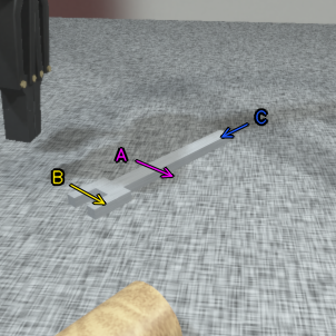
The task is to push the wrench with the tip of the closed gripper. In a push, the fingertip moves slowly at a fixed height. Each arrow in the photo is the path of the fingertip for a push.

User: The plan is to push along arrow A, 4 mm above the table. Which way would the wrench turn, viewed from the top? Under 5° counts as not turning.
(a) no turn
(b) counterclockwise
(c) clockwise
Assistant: b
